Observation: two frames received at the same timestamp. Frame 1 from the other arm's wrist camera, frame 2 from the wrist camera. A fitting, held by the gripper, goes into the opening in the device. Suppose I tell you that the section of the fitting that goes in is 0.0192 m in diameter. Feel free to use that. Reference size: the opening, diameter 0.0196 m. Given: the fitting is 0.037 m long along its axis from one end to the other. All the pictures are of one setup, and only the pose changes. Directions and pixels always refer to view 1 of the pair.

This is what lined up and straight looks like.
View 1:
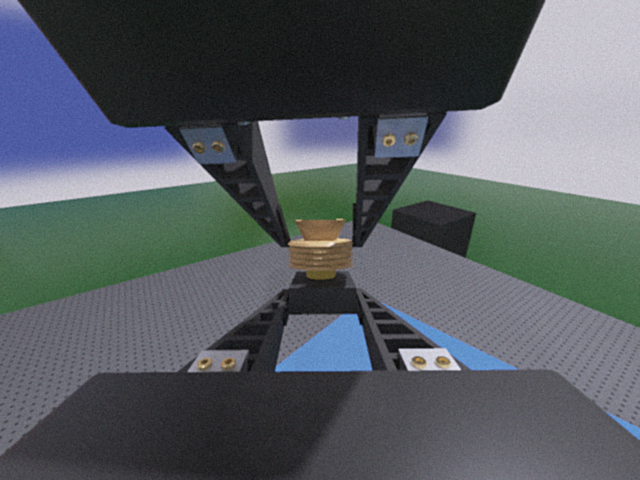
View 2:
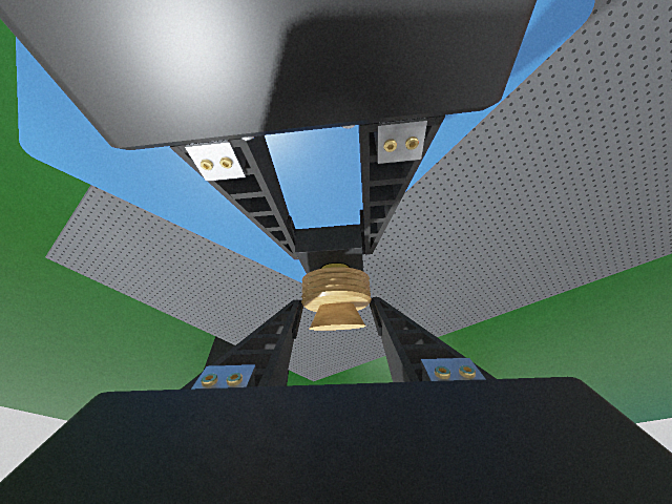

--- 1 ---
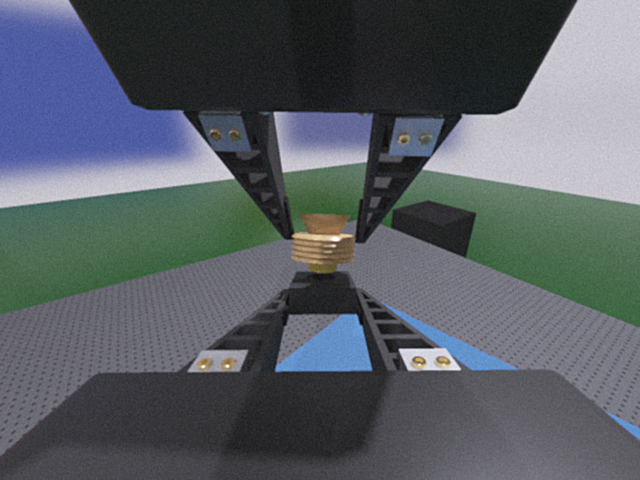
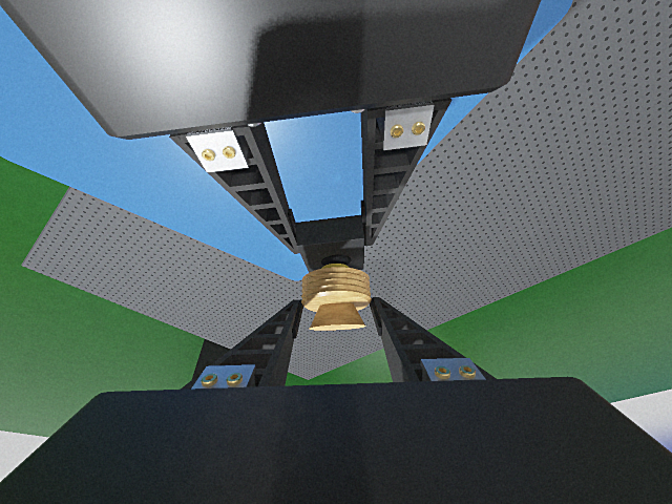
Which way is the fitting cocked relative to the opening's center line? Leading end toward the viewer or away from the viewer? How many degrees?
away, 1 degree
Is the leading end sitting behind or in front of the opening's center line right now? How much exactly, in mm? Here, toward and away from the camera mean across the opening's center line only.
behind, 3.1 mm
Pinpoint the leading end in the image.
[322, 269]

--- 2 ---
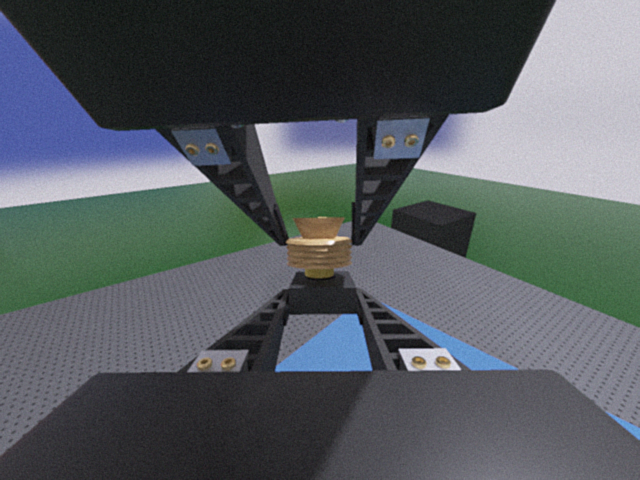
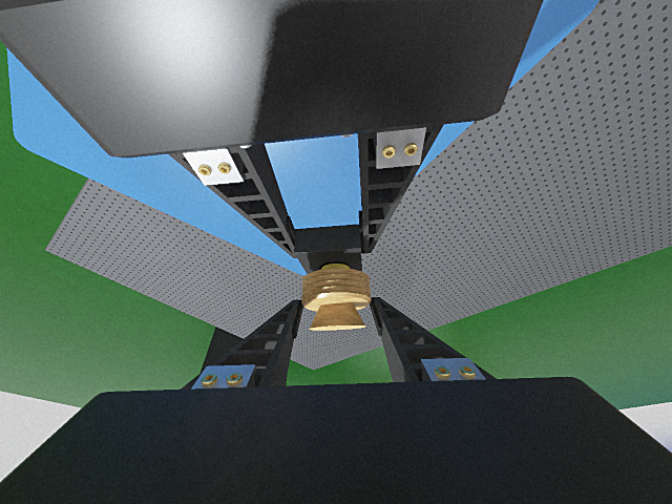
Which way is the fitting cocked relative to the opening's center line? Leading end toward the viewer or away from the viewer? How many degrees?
0 degrees
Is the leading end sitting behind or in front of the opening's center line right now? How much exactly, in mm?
in front, 1.7 mm
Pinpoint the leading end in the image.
[319, 274]
